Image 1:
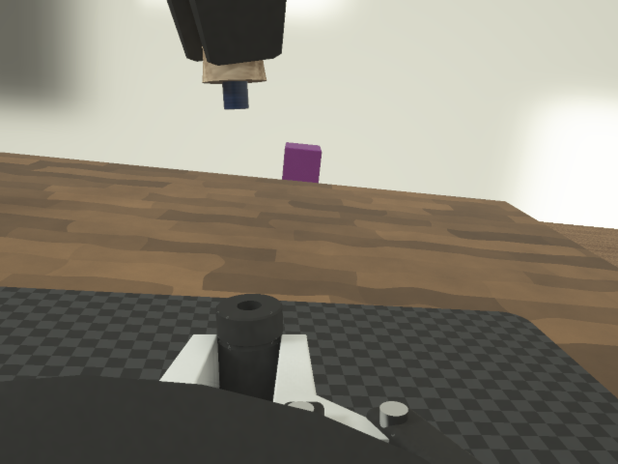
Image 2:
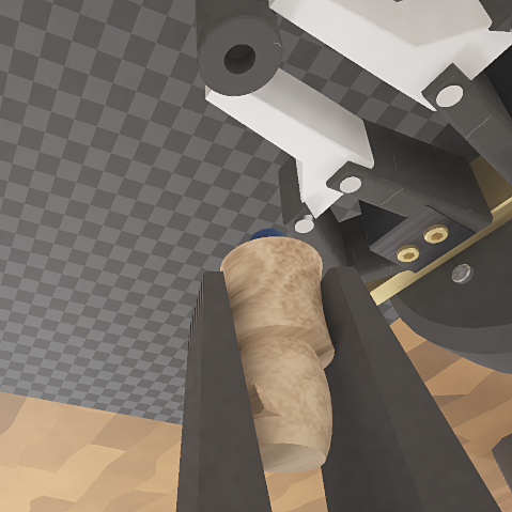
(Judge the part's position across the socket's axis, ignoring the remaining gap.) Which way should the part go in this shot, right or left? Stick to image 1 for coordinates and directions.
It should go right.
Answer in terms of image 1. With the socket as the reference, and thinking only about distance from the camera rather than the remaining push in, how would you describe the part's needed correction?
Further from the camera
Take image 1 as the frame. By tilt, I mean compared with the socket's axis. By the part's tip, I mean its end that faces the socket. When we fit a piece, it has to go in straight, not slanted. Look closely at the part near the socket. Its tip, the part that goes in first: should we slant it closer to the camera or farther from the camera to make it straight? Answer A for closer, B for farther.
B
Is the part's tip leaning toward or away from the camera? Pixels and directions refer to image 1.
It's leaning toward the camera.
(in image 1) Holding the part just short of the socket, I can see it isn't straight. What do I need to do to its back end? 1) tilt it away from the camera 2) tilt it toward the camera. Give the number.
2
